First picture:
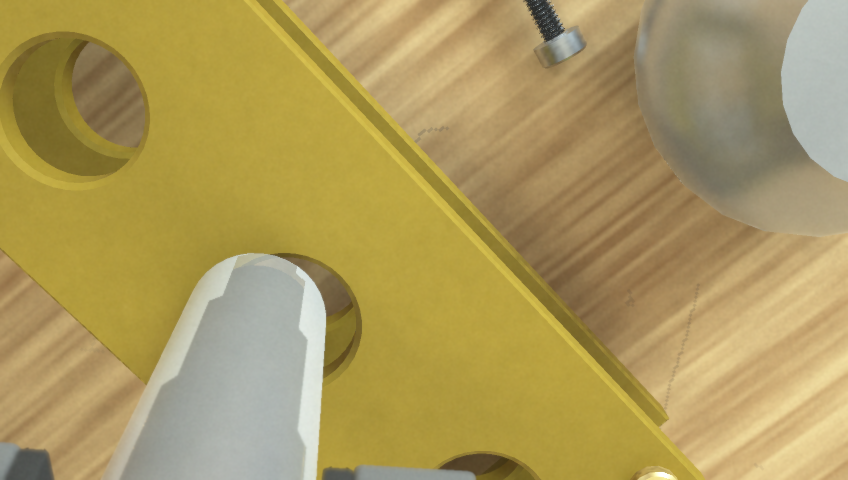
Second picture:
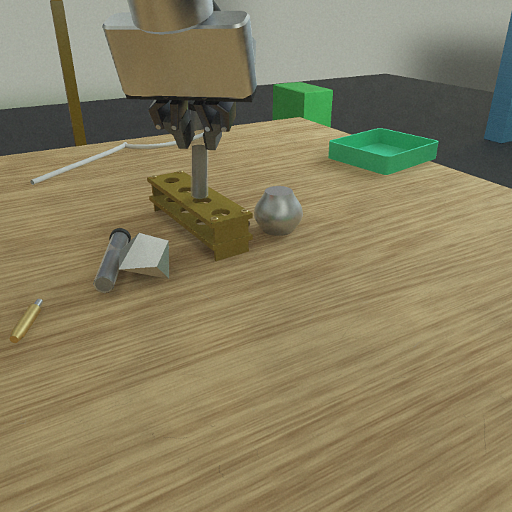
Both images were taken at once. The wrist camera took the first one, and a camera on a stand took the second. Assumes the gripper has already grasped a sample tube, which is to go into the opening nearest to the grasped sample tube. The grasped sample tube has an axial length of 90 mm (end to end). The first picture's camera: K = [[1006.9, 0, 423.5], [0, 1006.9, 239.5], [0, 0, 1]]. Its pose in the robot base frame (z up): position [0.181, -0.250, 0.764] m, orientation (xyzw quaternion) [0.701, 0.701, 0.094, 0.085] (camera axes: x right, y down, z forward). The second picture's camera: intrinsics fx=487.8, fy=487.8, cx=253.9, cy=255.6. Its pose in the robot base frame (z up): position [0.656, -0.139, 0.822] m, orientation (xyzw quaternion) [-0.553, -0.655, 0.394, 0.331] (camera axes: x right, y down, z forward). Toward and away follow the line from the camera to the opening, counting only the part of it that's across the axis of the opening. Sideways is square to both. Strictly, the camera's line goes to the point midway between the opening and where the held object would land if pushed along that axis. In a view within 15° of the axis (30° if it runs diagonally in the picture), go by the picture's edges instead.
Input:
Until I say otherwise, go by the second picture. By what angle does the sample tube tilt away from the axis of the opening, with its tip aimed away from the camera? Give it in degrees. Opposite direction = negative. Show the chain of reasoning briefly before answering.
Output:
If it were straight, the sample tube would be seen about 69° from end-on
It's seen about 68° from end-on
Its rear end leans 69 - 68 = 1° closer to the camera, so its tip points farther from the camera
Answer: 1
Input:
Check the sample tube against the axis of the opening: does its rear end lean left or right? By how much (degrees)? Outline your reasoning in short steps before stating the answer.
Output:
Tip at (199, 196)
50 mm back along its center line: (199, 146)
If it were straight, that would be at (196, 146)
The difference has a component of 3.0 px right
At about 1.07 px/mm, that's 3.0 / 1.07 = 2.8 mm
Its rear end leans asin(2.8 / 50) = 3° that way, so its tip points left
Answer: 3° right
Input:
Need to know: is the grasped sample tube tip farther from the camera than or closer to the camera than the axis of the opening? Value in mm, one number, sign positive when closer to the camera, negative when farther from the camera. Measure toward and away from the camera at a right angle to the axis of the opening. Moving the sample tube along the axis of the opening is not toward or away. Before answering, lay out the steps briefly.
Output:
The second picture: tip at (199, 196), opening at (202, 200)
The first picture: tip at (257, 316), opening at (286, 325)
Let g be the gap along the axis, d the offset away from the second picture's camera, and s the offset to the right in the second picture
s ≈ -2.3 mm
In the second picture it looks 4.0 mm out along the axis: 0.93 g + 0.36 d = 4.0
In the first picture it looks 0.1 mm out along the axis: 0.35 g - 0.75 d - 0.56 s = 0.1
Solving: g = 3.1 mm, d = 3.0 mm
Answer: -3.0
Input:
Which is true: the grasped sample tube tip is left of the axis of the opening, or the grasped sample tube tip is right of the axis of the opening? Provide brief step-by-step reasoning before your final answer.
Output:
Tip at (199, 196), opening at (202, 200)
Gap along the axis ≈ 3.1 mm
Pushed straight in, it lands at (199, 199)
Its miss has a component of 2.4 px left
Scale that way ≈ 1.02 px/mm
Offset = 2.4 / 1.02 = 2.4 mm
Answer: Left
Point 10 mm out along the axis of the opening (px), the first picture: (276, 354)
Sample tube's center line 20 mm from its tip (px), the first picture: (240, 381)
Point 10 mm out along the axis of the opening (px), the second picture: (201, 190)
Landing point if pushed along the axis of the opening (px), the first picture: (261, 308)
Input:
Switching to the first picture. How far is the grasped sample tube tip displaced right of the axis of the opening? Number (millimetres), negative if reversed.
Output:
-3.7
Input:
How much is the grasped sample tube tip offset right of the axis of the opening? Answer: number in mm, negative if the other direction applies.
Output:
-3.7
